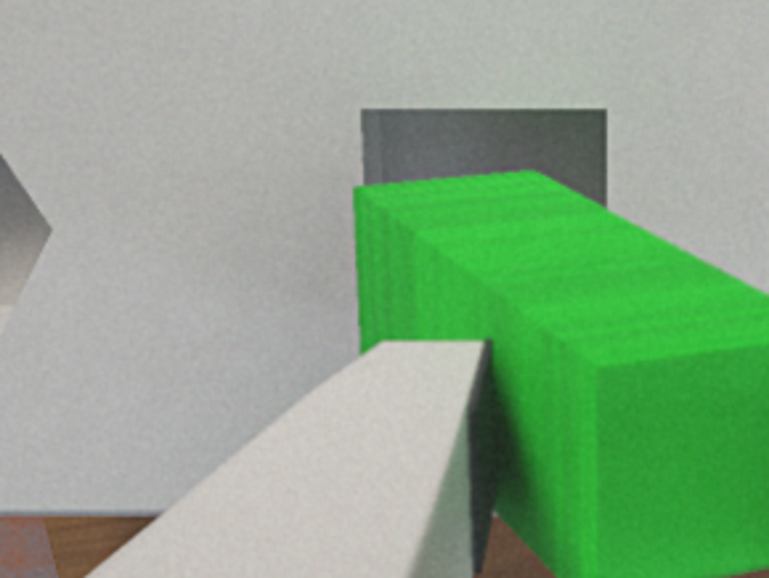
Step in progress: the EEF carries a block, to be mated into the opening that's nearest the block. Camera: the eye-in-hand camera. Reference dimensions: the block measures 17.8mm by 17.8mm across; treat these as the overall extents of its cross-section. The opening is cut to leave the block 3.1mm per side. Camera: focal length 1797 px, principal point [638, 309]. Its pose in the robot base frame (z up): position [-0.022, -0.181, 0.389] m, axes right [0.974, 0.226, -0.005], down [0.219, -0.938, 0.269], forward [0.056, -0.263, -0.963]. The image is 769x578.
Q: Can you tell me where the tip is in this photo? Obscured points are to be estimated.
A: [445, 268]

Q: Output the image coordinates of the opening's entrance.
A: [486, 228]

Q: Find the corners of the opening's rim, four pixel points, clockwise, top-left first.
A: [360, 108], [607, 108], [608, 344], [370, 345]

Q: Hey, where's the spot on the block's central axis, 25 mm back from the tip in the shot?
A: [539, 338]

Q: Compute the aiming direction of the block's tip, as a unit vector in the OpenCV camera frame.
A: [-0.41, -0.26, 0.88]

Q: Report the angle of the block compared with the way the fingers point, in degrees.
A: 24°

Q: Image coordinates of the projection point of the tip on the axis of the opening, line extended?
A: [480, 245]

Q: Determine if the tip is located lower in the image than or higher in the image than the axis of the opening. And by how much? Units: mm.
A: lower, 2.2 mm

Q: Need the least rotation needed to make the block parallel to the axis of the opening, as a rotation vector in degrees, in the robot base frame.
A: [5, -24, 0]

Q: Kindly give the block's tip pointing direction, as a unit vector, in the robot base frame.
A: [-0.40, -0.08, -0.91]

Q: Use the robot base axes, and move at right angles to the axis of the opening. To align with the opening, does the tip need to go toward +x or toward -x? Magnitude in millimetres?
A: +x, 2.8 mm

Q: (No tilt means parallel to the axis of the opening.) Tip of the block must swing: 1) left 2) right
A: 2

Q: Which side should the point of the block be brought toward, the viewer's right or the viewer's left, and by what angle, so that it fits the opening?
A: The viewer's right, 24°

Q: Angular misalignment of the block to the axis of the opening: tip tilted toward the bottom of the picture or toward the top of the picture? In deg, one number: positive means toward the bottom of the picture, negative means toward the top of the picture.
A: -1

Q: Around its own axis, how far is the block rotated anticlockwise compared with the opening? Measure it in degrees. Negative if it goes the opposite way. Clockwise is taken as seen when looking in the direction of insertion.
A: 0
